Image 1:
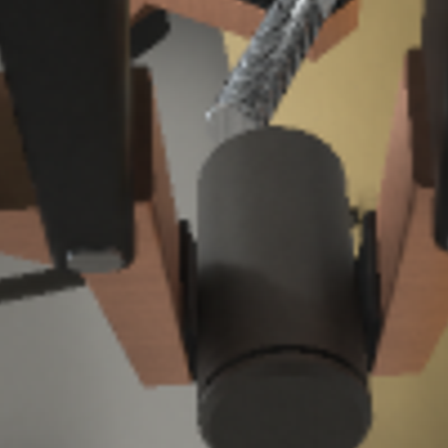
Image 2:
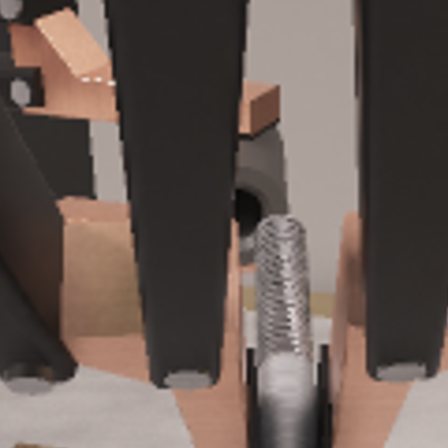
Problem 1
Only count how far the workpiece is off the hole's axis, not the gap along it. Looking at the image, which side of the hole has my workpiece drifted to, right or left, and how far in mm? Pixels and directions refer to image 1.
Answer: Left, 5 mm

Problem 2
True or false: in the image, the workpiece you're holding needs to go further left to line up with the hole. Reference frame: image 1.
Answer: False

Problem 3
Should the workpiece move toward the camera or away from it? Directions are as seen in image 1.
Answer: toward

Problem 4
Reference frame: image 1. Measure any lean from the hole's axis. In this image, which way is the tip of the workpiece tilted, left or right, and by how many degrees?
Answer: Left, 21 degrees
